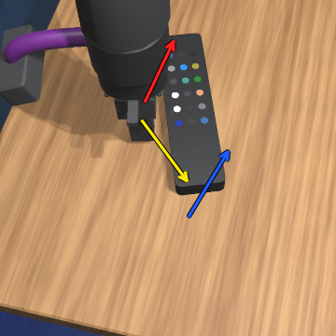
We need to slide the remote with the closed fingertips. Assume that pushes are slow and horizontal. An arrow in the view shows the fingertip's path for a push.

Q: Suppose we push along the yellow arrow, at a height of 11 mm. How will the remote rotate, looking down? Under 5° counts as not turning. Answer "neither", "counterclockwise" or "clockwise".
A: counterclockwise
